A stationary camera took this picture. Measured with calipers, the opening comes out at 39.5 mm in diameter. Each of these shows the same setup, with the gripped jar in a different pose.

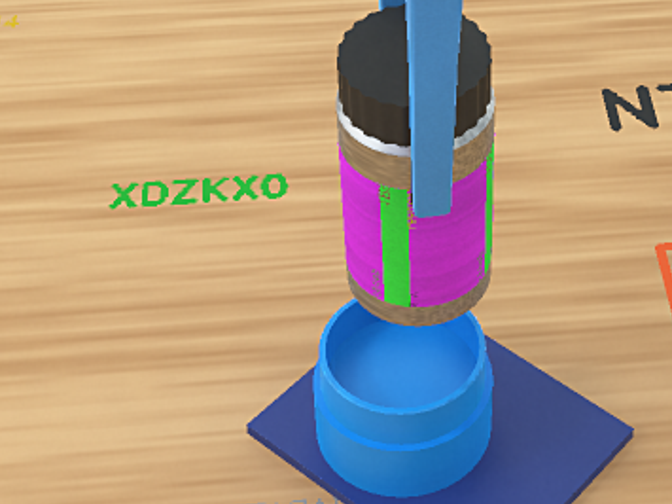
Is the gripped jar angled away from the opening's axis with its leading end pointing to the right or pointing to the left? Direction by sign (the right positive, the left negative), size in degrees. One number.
0

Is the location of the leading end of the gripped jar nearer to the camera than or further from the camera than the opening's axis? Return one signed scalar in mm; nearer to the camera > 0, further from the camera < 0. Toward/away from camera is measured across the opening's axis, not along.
-1

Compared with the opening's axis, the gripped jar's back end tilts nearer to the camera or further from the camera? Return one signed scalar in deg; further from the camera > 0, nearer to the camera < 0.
-2

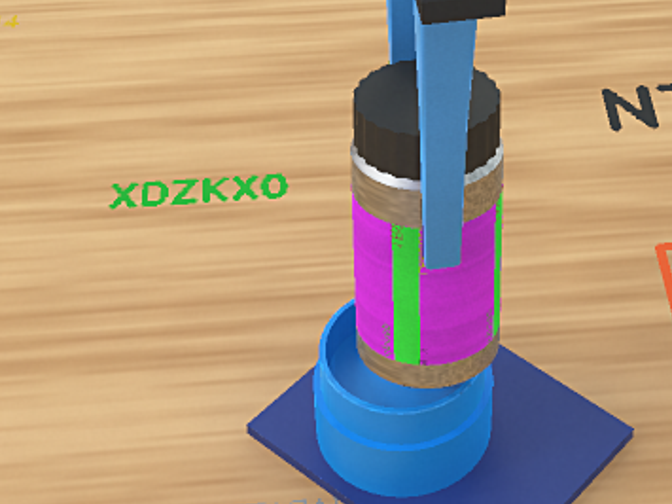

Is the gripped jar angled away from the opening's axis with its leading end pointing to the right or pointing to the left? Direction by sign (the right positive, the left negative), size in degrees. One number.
0

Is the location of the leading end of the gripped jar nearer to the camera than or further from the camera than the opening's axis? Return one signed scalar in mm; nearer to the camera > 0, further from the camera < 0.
7

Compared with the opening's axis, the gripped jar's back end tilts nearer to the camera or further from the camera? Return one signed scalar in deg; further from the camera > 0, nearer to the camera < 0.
9

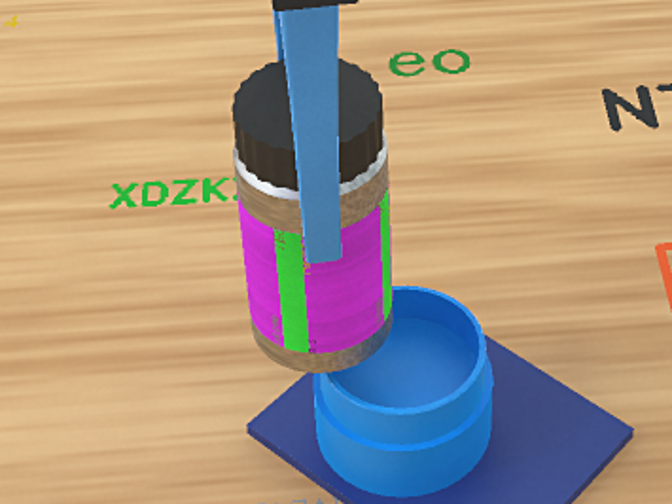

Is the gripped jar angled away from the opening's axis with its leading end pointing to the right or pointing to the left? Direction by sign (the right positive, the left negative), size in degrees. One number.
0

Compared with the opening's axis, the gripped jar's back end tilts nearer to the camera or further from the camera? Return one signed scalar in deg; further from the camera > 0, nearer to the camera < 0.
1

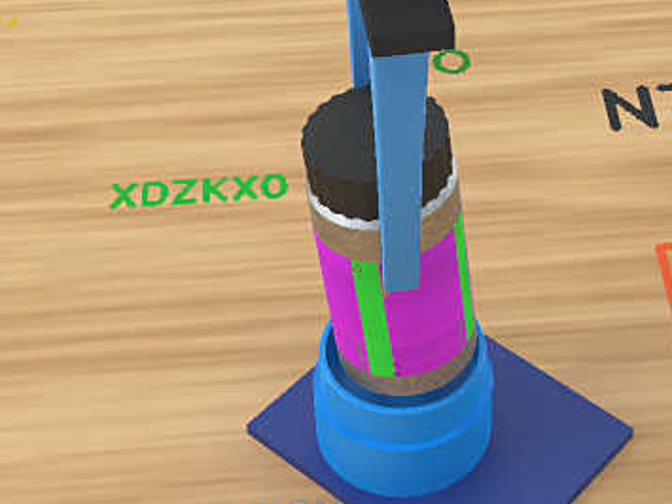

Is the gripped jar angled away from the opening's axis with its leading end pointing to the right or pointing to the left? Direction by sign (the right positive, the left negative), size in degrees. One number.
5

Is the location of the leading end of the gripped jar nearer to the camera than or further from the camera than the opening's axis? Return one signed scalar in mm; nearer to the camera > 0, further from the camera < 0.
1

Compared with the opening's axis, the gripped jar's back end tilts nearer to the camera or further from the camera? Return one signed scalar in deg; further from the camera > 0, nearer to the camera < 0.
1

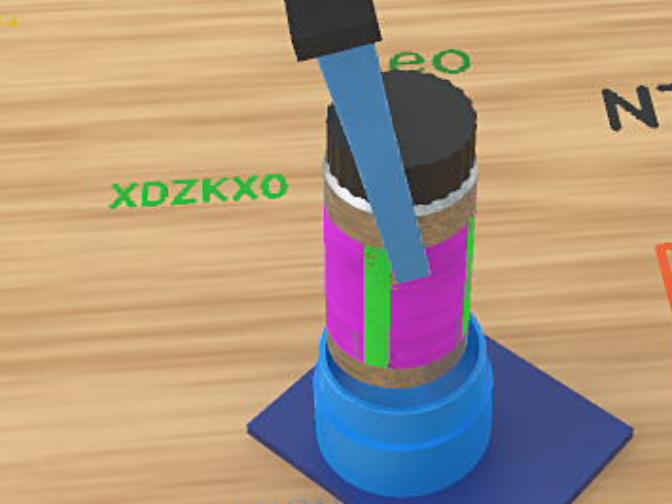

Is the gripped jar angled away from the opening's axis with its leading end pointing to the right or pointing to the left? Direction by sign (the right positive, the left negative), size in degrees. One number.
-2

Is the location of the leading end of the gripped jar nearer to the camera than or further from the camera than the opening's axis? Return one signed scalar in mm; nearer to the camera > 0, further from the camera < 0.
4

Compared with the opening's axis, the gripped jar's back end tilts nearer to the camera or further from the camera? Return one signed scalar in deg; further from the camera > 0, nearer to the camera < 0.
1

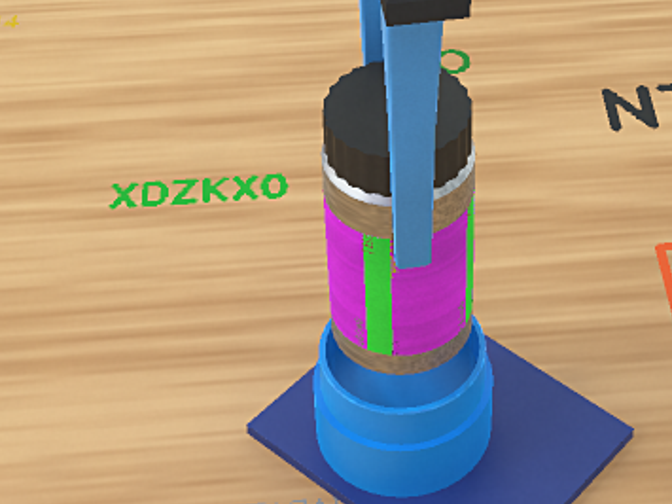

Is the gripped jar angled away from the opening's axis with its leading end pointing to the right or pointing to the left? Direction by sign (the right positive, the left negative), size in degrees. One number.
0

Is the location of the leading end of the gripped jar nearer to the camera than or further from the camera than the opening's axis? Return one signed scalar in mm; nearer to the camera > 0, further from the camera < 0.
0

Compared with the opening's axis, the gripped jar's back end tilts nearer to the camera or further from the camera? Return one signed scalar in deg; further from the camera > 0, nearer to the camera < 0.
0

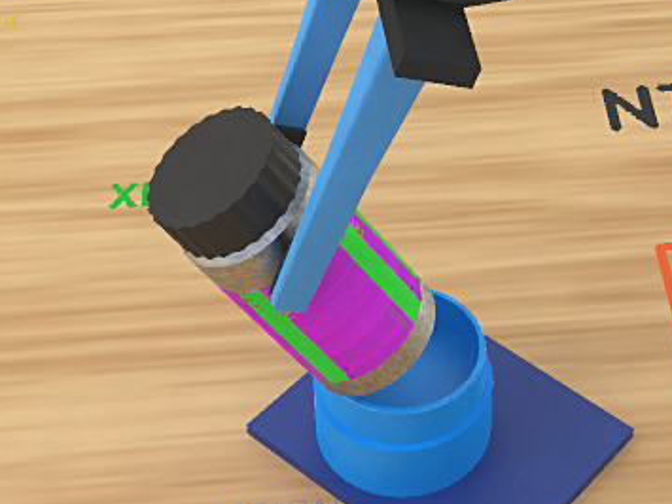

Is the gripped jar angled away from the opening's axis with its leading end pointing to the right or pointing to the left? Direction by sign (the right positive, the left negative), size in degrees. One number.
30

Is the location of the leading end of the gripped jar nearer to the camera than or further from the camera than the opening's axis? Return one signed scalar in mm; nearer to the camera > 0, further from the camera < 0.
4

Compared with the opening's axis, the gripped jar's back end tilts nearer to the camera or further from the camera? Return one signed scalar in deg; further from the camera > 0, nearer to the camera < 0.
-3
